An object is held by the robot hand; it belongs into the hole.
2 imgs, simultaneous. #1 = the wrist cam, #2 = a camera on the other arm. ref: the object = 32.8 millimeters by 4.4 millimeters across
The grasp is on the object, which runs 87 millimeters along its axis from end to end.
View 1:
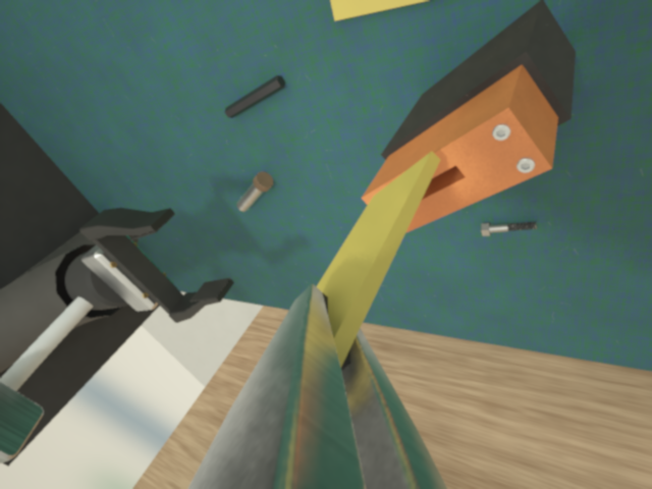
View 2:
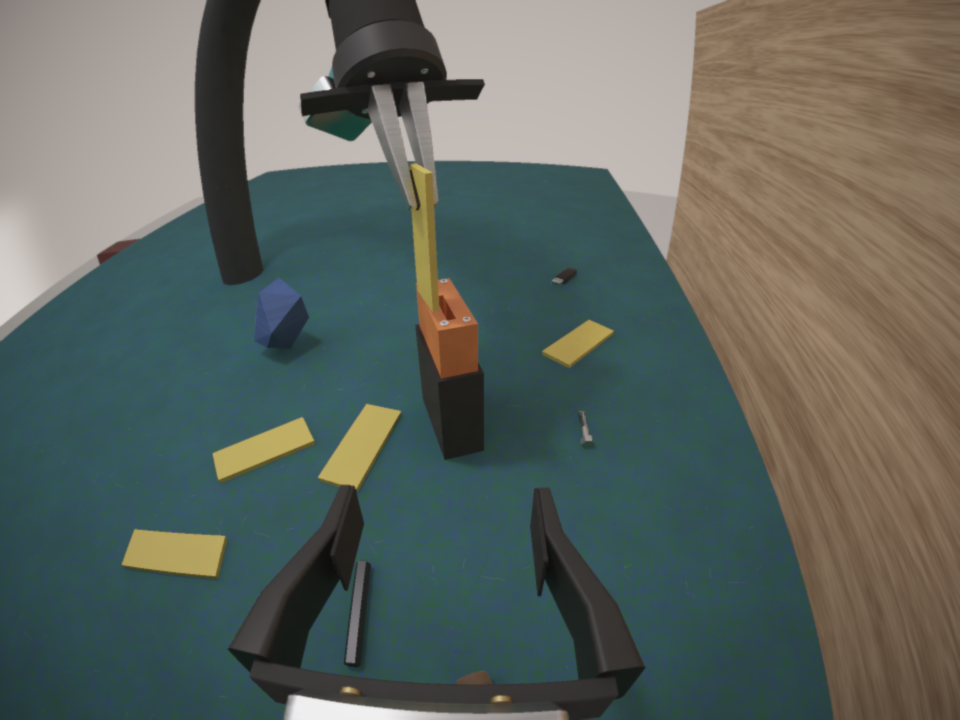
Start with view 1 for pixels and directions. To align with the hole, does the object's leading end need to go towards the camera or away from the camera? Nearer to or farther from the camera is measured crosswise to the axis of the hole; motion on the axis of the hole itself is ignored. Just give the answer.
away
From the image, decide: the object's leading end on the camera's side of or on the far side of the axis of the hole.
camera's side
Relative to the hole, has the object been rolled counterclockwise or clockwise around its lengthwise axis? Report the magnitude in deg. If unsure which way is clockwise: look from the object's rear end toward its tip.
5 degrees counterclockwise
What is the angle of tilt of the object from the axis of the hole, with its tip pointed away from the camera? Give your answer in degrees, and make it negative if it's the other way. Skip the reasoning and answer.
0
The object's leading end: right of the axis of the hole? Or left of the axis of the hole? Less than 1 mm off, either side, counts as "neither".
left
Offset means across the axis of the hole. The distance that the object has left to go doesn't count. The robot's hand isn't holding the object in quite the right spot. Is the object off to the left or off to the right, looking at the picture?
It's off to the left.
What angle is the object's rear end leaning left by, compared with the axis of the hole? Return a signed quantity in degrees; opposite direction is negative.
0
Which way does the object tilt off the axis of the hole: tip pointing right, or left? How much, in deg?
0 degrees
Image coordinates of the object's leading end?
(404, 179)
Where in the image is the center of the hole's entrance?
(423, 191)
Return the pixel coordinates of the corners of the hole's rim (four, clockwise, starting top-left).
(388, 202), (456, 165), (465, 177), (397, 212)
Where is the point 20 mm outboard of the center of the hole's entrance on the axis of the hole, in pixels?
(408, 222)
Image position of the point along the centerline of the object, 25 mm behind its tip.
(381, 220)
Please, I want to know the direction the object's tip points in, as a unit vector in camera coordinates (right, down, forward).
[0.44, -0.66, 0.61]
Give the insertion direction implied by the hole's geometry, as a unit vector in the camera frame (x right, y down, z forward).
[0.44, -0.66, 0.61]
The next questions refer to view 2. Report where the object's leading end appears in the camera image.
(428, 300)
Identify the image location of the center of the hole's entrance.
(444, 307)
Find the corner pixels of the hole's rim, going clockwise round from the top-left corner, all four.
(434, 296), (442, 295), (456, 319), (447, 320)
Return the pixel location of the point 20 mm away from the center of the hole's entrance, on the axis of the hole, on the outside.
(443, 279)
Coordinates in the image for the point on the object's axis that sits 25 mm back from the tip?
(425, 265)
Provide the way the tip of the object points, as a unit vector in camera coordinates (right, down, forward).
[0.00, 0.81, 0.59]
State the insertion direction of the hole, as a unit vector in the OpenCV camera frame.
[0.00, 0.81, 0.59]
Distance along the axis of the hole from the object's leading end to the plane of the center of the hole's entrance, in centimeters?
0.64 cm
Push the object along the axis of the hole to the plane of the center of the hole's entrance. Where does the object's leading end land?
(428, 309)
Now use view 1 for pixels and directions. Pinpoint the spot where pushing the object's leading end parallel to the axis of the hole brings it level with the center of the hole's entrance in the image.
(409, 170)
